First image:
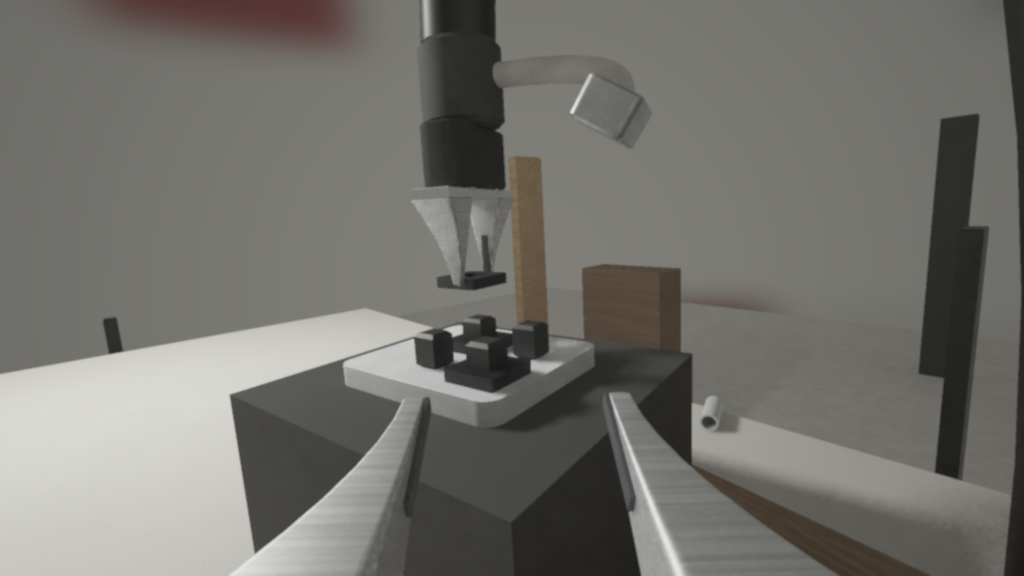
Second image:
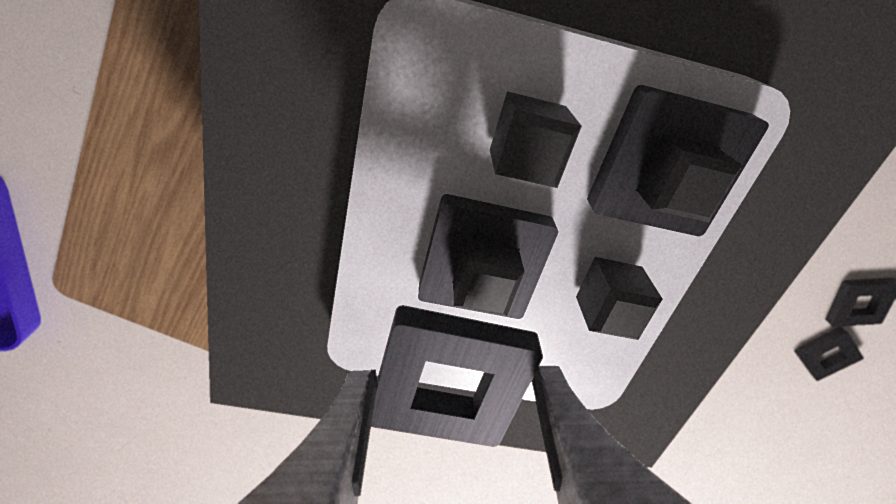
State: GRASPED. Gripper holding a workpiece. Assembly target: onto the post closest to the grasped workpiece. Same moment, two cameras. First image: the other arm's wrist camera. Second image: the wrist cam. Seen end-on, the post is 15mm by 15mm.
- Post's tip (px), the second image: [489, 293]
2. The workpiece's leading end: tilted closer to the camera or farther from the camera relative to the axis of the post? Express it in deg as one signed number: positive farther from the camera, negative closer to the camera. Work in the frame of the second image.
0.0
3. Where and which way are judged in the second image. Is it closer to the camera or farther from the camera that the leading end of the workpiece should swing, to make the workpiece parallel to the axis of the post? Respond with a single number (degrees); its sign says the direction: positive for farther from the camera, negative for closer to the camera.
0.0
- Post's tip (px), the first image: [478, 316]
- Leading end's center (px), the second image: [450, 369]
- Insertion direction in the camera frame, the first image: [0.05, 0.99, 0.16]
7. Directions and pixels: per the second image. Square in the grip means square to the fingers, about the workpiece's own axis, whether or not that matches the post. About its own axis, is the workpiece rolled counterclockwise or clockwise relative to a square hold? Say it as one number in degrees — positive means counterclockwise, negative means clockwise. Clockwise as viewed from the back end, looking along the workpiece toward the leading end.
-16.5
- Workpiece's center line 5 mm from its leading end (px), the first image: [471, 277]
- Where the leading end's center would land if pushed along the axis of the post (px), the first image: [474, 312]
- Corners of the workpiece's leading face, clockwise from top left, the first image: [436, 287], [471, 280], [507, 282], [473, 290]
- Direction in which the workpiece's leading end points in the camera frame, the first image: [0.05, 0.99, 0.16]
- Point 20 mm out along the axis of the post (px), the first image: [476, 285]
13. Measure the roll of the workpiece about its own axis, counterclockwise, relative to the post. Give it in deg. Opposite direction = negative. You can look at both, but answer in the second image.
-1.4
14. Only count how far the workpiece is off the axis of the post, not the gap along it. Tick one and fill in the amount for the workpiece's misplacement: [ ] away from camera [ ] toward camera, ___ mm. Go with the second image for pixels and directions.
Away from camera, 7.7 mm
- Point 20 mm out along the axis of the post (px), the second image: [496, 347]
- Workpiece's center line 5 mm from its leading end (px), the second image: [451, 385]
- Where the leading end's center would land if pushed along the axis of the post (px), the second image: [449, 319]
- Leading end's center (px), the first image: [472, 285]
